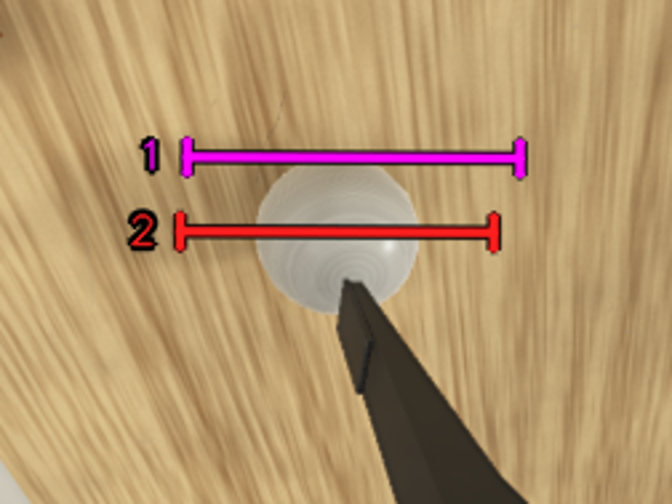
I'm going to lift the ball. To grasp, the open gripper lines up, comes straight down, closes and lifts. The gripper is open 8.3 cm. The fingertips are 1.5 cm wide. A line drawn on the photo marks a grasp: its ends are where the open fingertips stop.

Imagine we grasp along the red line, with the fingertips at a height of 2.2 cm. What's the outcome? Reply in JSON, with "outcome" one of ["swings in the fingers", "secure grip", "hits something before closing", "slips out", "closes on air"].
{"outcome": "secure grip"}
